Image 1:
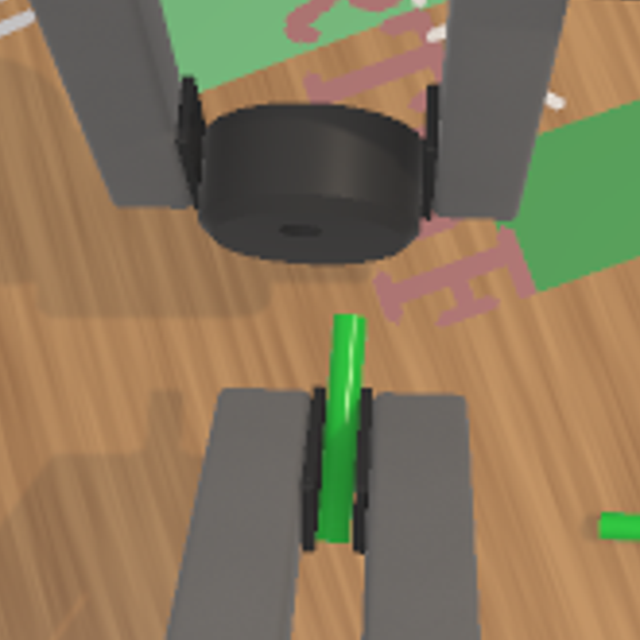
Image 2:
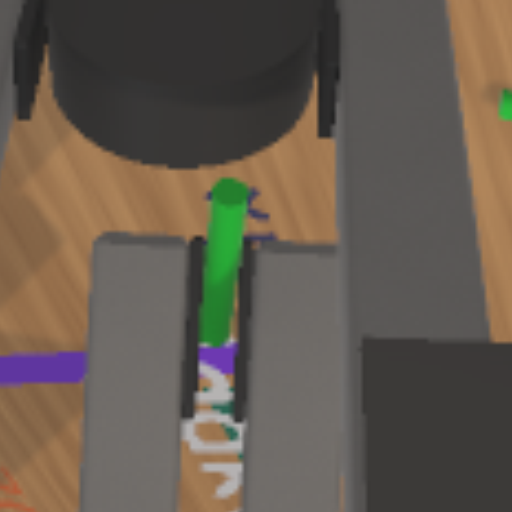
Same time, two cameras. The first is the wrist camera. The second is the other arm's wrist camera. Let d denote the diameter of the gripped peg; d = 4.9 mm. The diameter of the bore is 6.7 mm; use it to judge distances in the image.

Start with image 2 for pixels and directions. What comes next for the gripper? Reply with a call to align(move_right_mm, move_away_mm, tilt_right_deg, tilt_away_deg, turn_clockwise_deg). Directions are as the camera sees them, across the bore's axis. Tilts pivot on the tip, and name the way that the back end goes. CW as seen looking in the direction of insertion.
align(-8.0, 1.4, 2, -2, 0)
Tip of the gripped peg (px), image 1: [350, 317]
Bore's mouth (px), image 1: [300, 231]
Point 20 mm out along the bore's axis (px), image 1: [293, 363]
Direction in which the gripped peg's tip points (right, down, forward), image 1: [0.07, -0.99, 0.12]
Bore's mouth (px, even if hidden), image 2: [171, 111]
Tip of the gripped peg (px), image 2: [230, 192]
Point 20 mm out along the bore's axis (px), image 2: [169, 215]
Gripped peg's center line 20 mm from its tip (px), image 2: [219, 282]
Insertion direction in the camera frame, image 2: [0.04, -0.78, -0.63]
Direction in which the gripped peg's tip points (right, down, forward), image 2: [0.08, -0.75, -0.66]
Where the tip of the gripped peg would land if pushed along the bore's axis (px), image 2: [234, 122]
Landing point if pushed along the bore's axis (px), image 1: [354, 230]

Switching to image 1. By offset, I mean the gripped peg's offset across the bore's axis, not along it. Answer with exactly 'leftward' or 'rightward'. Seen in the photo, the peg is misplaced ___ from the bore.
rightward

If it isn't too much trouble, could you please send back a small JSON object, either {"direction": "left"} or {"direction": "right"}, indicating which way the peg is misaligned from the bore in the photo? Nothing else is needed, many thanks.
{"direction": "right"}
